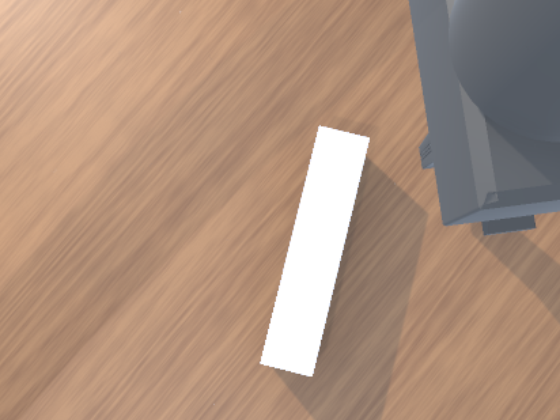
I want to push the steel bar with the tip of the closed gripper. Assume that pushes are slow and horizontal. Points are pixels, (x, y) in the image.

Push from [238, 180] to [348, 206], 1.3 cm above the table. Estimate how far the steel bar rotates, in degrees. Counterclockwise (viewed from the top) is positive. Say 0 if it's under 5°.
-28
